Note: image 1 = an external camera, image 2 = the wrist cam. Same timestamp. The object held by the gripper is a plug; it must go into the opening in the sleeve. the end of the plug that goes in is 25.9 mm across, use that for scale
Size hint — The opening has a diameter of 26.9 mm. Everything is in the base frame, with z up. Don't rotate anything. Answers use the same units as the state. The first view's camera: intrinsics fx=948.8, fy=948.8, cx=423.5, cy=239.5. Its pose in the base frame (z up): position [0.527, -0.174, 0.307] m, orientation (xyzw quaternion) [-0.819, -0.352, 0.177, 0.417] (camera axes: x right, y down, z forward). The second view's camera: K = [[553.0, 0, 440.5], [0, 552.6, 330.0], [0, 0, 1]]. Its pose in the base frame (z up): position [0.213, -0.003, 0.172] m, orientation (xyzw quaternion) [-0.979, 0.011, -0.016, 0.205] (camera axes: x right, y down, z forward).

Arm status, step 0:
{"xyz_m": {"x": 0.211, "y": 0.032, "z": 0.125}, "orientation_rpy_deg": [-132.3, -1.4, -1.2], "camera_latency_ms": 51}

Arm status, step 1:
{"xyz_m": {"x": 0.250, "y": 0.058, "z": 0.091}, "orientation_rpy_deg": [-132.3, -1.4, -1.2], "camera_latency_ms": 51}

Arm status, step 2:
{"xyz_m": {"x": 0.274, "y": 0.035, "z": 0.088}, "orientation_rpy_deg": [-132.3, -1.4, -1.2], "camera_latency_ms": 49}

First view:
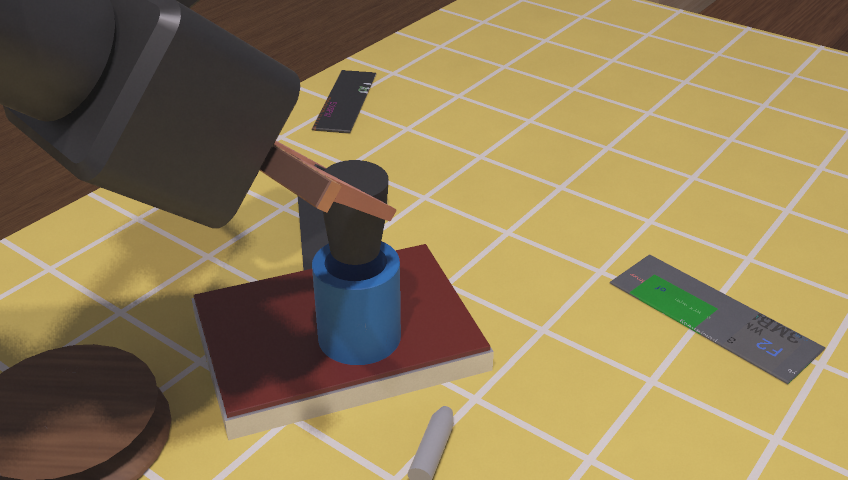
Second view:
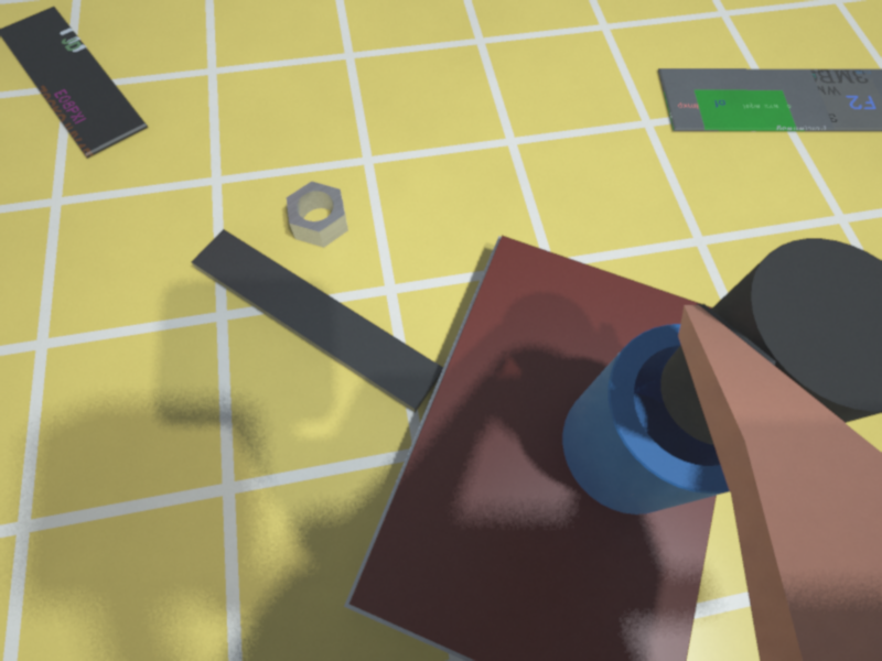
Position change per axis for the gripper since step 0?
{"x": 0.063, "y": 0.003, "z": -0.037}
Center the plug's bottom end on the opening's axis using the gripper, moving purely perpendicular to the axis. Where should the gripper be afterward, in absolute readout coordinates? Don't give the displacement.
{"x": 0.274, "y": 0.035, "z": 0.088}
